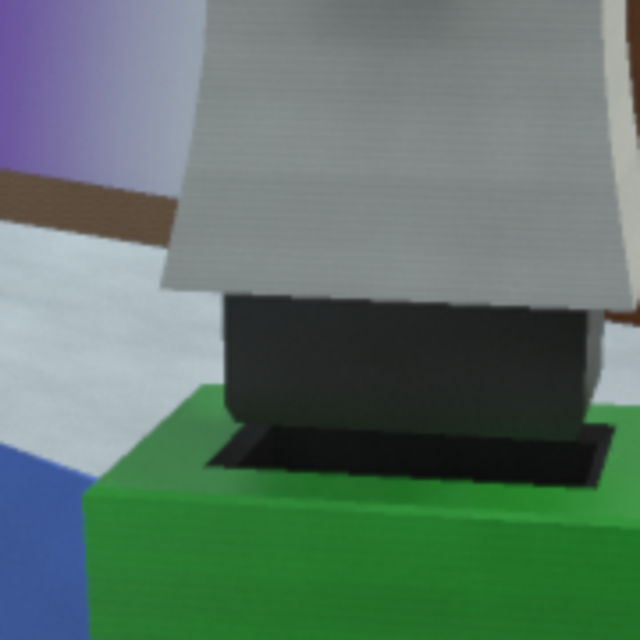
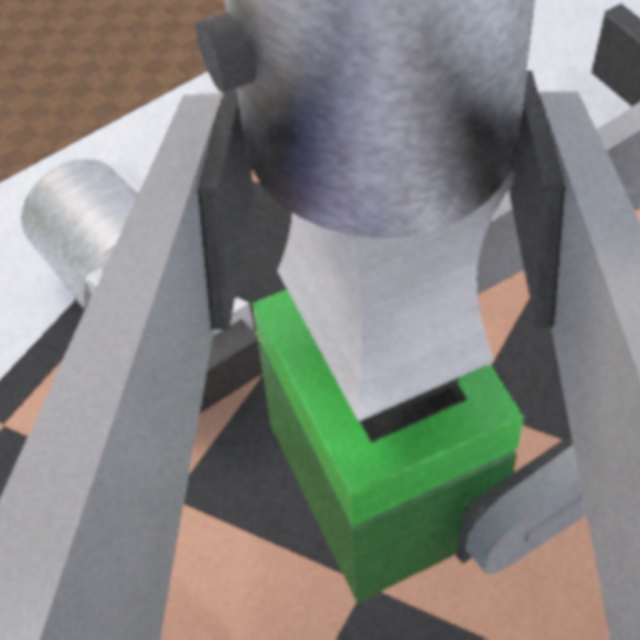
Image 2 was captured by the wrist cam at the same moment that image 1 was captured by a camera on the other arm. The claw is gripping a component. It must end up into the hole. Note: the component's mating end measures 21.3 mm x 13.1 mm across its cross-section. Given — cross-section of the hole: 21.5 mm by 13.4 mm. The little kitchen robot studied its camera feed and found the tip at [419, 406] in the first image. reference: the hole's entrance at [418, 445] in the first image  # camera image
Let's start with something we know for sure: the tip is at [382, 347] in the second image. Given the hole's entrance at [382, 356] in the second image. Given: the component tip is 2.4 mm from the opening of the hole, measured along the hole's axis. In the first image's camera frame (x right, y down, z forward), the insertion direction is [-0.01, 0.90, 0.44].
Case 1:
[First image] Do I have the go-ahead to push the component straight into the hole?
Yes. It's lined up and straight, so guide it straight in.
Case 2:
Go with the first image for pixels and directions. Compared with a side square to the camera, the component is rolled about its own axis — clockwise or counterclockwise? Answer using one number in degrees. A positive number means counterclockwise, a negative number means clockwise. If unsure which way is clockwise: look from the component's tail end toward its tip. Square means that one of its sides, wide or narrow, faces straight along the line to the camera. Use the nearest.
-9
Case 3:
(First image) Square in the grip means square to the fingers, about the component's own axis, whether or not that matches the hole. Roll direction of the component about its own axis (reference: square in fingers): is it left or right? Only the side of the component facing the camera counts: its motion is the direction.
right
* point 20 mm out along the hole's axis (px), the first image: [423, 105]
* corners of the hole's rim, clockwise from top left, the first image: [272, 410], [600, 427], [581, 484], [223, 463]
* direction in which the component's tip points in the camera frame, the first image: [-0.01, 0.90, 0.44]
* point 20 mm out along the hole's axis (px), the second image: [382, 275]
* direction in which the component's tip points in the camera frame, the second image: [0.01, 0.67, 0.74]
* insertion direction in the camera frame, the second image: [0.01, 0.67, 0.74]
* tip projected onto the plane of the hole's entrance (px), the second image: [382, 356]
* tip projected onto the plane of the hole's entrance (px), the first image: [418, 444]
